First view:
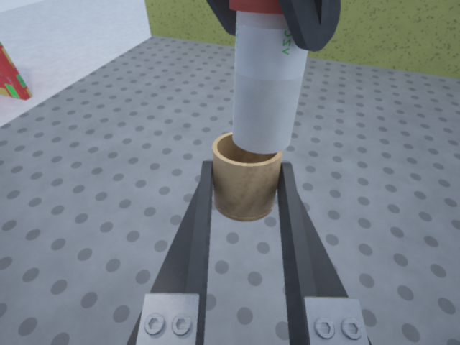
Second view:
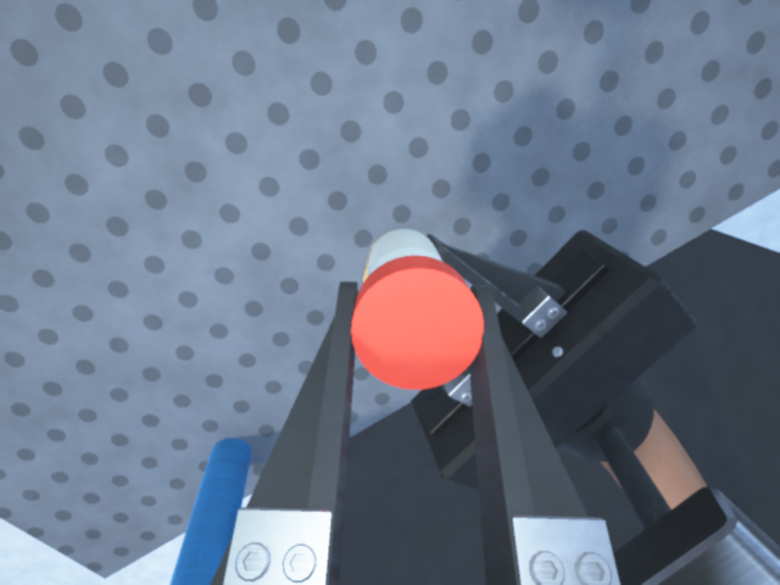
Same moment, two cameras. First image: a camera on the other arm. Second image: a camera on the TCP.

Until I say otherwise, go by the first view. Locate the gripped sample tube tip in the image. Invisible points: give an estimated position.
(260, 140)
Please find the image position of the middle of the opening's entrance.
(247, 146)
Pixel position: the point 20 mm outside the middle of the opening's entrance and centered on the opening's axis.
(250, 104)
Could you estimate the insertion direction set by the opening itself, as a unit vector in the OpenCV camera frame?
[-0.02, 0.82, 0.58]
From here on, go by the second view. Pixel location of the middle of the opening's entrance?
(403, 284)
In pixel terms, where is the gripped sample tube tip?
(403, 263)
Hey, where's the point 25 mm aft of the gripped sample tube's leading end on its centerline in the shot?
(407, 282)
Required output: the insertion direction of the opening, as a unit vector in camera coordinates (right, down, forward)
[0.01, -0.31, 0.95]
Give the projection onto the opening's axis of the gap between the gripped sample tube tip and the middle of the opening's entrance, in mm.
1
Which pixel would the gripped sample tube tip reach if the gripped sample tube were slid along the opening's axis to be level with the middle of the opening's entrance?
(403, 262)
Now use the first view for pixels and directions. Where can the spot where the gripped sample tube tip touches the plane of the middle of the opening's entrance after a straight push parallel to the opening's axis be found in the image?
(260, 140)
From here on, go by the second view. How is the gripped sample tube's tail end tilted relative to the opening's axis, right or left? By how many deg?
1° right
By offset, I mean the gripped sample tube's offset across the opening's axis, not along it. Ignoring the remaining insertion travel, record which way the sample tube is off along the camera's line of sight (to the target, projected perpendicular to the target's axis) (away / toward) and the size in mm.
Toward, 9 mm
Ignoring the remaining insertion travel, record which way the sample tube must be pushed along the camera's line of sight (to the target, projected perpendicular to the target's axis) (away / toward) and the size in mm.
Away, 9 mm
